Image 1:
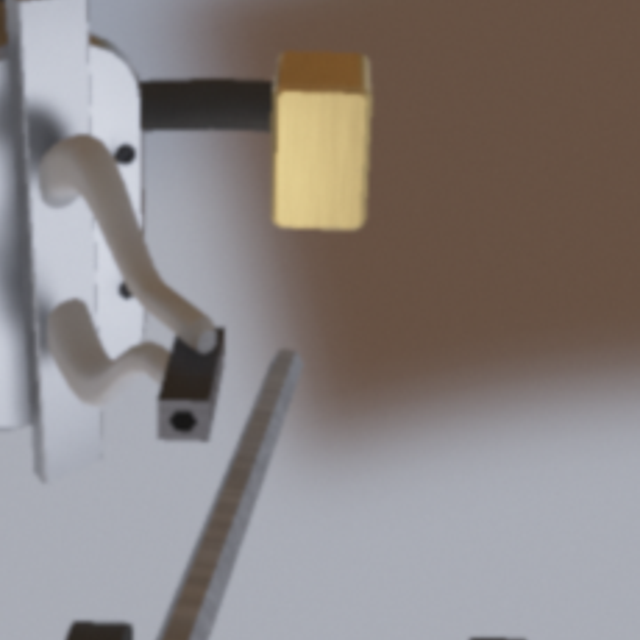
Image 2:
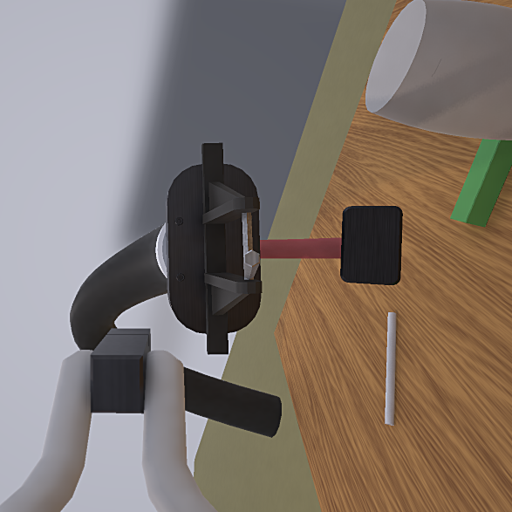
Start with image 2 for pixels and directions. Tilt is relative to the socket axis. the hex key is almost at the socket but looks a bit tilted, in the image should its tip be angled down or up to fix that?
its tip should be angled down.
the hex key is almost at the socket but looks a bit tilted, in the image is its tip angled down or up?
its tip is angled up.
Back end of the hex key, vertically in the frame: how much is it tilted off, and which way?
6°, down
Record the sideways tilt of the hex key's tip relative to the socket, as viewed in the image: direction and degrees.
Left, 9°
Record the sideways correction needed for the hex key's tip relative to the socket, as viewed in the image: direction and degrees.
Right, 9°
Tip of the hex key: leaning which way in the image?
Left
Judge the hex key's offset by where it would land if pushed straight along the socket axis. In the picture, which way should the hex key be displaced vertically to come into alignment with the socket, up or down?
Down
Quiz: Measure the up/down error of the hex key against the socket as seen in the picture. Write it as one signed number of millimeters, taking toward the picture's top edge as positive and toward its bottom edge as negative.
+18.6 mm
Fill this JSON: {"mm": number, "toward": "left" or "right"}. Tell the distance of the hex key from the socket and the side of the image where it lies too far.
{"mm": 29.1, "toward": "right"}
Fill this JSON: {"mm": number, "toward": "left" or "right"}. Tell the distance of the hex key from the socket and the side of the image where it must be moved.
{"mm": 29.1, "toward": "left"}
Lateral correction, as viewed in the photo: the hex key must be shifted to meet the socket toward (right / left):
Left
